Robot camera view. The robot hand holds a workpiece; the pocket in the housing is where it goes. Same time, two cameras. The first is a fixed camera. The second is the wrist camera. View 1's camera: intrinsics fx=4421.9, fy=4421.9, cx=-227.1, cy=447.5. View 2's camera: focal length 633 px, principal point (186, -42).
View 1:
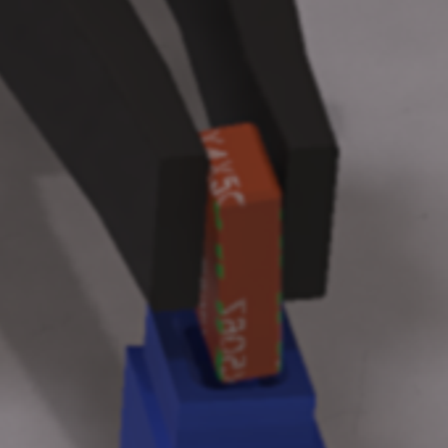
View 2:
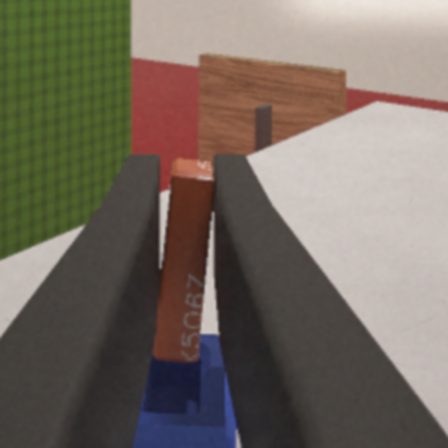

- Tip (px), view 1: (238, 344)
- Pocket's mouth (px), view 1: (230, 346)
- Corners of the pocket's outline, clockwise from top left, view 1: (183, 315), (254, 311), (278, 379), (205, 383)
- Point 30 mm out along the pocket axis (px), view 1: (246, 149)
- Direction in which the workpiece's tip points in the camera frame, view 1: [0.08, 0.71, 0.70]
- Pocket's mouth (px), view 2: (173, 374)
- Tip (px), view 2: (174, 344)
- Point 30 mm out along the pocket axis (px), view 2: (173, 204)
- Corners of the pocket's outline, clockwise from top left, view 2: (151, 345), (202, 346), (199, 407), (141, 405)
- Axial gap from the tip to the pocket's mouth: 3 mm
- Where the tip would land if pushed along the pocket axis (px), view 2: (174, 360)
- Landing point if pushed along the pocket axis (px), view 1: (236, 363)
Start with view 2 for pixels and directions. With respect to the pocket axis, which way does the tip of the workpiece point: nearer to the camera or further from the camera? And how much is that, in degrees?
8.5 deg nearer
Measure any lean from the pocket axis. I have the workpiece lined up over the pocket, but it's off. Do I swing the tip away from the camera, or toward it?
Away from the camera.
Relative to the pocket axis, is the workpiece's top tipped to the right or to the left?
Right
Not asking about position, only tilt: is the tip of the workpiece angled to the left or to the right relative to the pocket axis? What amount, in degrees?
6.4 deg left
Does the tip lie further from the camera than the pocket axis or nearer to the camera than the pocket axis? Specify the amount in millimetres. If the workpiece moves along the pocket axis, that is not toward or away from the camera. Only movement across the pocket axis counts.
4 mm further
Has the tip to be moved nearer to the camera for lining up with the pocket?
Yes
